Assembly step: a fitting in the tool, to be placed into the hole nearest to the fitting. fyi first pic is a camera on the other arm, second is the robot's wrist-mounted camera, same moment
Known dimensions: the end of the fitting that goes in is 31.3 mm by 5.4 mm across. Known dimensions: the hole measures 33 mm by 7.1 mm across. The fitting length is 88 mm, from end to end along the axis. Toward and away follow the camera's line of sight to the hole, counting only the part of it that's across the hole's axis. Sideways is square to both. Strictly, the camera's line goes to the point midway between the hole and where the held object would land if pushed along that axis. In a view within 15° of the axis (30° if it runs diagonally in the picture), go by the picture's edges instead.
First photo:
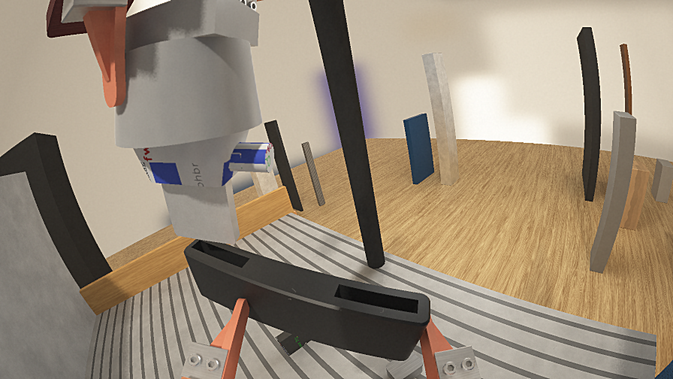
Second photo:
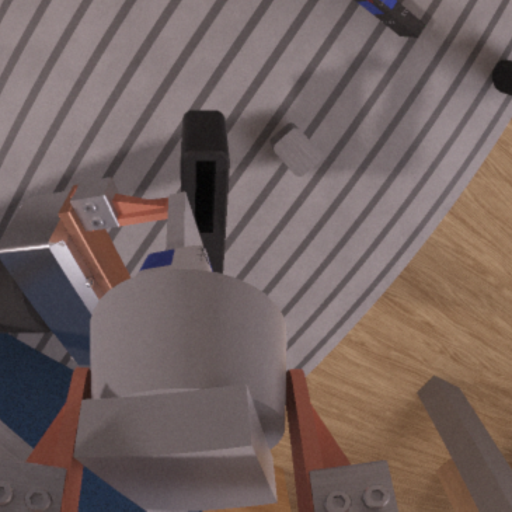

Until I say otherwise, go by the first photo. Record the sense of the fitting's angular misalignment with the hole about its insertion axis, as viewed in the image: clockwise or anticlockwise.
anticlockwise
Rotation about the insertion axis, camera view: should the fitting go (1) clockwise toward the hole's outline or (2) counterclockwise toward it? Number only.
1
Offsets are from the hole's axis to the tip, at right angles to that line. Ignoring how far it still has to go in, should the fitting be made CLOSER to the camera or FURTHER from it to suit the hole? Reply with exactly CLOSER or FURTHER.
FURTHER
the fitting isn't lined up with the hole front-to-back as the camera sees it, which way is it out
forward, toward the camera
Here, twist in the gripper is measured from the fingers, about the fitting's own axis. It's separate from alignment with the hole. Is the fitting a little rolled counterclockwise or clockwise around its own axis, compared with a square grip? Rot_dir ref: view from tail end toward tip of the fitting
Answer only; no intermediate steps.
Counterclockwise
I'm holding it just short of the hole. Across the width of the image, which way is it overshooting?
To the left.
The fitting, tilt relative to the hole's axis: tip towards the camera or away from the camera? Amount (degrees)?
0°
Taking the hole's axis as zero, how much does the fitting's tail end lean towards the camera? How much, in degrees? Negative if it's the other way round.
0
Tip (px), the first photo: (206, 236)
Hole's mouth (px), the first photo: (218, 252)
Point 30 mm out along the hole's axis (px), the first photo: (204, 197)
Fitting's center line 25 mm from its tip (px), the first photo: (194, 184)
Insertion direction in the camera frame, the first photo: [-0.05, 0.90, 0.44]
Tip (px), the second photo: (189, 226)
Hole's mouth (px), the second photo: (205, 198)
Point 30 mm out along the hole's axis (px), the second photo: (206, 257)
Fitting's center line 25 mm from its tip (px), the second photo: (189, 280)
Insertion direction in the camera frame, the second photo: [0.00, -0.54, 0.84]
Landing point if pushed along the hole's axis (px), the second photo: (189, 201)
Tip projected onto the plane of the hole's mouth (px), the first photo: (213, 260)
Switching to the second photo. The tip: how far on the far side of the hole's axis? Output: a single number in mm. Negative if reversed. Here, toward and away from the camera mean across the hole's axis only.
1.2
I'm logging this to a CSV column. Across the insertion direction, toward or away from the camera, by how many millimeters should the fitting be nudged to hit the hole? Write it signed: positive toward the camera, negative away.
1.2
